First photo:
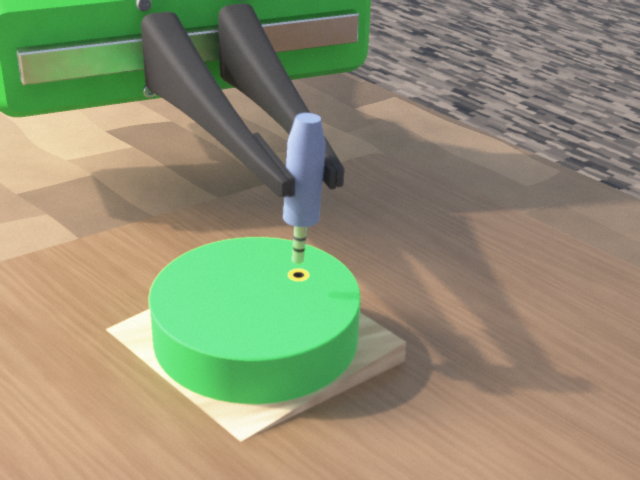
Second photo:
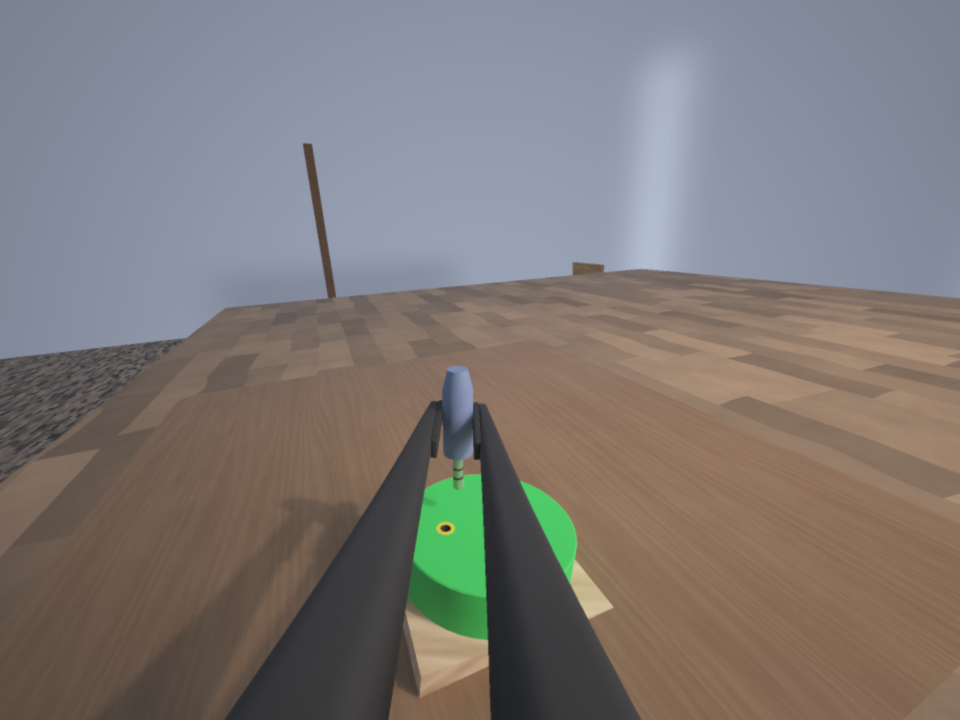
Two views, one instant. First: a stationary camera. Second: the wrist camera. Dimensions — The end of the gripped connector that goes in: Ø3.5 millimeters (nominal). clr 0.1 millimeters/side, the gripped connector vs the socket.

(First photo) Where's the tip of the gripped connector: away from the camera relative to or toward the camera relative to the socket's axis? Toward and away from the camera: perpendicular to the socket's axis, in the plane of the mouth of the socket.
toward
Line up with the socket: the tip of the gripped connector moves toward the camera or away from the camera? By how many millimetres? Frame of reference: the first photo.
8.7 mm away
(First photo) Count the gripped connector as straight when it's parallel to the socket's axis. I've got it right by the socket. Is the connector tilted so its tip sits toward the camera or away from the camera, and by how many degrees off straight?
Tip toward the camera, 2°
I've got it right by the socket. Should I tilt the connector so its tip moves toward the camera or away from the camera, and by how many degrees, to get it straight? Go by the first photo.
Tip away from the camera, 2°
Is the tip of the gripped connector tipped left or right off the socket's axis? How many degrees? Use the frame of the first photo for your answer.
3° left
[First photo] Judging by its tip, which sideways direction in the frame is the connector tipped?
Left
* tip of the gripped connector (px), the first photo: (298, 262)
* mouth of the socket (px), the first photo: (298, 275)
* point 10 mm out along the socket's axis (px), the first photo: (299, 246)
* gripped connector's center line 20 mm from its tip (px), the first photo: (302, 198)
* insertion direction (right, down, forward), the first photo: [-0.03, 0.85, 0.53]
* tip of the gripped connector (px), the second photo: (458, 487)
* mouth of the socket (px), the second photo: (445, 528)
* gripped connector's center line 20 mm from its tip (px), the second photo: (457, 436)
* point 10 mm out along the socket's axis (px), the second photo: (447, 502)
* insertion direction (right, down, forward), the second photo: [-0.07, 0.96, 0.27]
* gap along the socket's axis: 10.3 mm
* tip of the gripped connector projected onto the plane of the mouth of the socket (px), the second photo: (456, 513)
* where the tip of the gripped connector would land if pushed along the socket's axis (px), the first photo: (297, 292)
